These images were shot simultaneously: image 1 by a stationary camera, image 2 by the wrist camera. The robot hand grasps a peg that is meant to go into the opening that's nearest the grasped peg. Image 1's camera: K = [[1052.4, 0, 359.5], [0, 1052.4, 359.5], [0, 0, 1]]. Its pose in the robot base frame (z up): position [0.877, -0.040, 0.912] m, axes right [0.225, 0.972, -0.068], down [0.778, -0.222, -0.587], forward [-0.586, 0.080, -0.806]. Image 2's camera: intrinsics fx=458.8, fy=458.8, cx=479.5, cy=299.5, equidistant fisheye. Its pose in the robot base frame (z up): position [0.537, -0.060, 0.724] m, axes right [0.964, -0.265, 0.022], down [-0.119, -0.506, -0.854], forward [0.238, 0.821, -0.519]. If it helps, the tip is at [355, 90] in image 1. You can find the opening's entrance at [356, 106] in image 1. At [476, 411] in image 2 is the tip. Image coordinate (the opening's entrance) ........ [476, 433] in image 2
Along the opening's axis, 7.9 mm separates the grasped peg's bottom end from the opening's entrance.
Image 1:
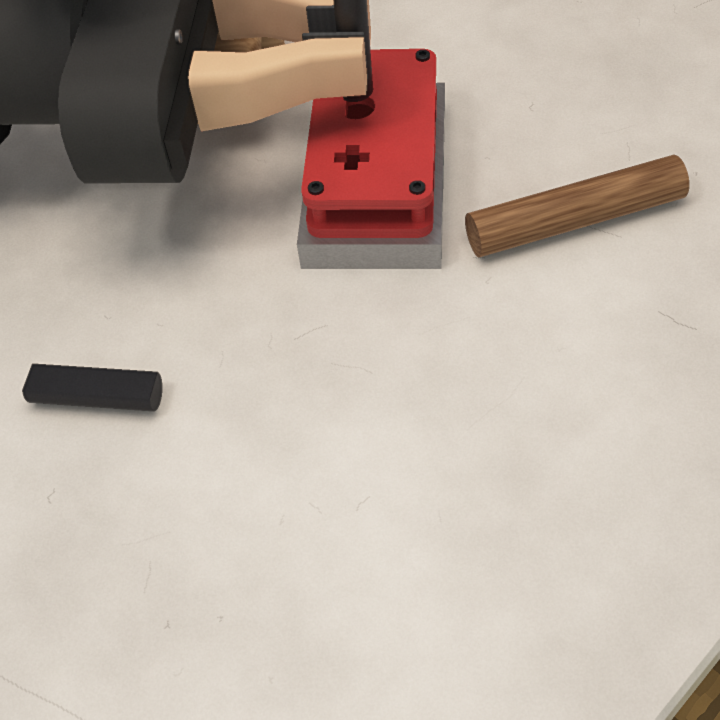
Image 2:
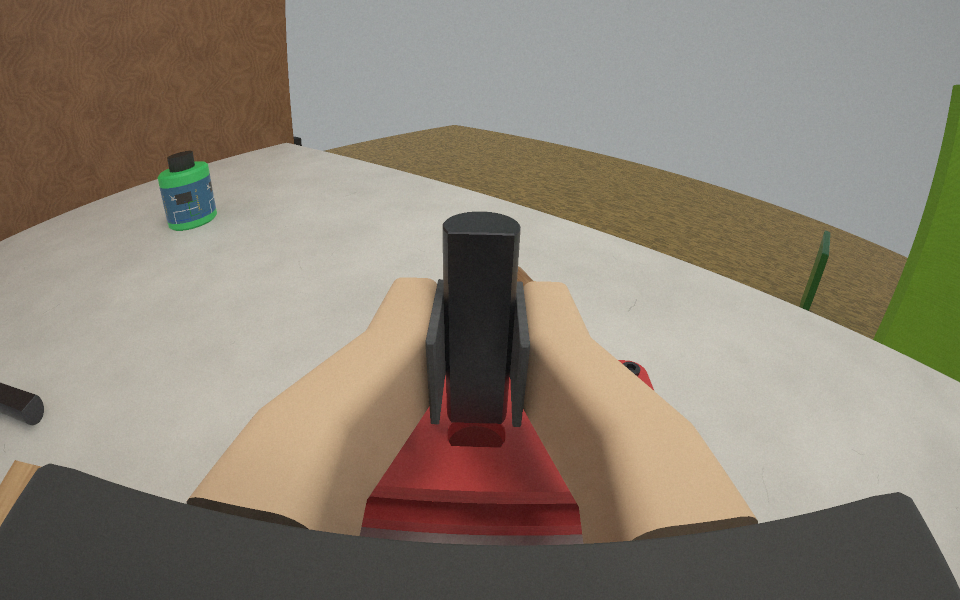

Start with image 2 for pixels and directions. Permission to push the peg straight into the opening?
Yes. It's lined up and straight, so slide it straight in.
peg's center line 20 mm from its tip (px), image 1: [351, 47]
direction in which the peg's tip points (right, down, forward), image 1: [0.07, 0.59, 0.81]
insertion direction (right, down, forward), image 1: [0.07, 0.59, 0.81]
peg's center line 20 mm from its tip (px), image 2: [478, 344]
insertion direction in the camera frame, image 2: [-0.02, 0.85, 0.52]
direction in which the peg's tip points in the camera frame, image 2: [-0.02, 0.85, 0.52]
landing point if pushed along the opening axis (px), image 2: [476, 433]
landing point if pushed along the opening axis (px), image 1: [356, 106]
